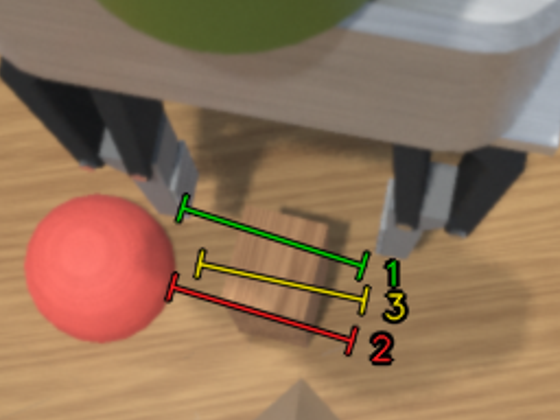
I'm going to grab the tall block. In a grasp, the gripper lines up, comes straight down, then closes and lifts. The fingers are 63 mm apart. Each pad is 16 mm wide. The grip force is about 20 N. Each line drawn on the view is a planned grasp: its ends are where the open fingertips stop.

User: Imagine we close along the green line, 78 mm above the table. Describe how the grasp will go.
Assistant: The fingers miss it, and close on air.
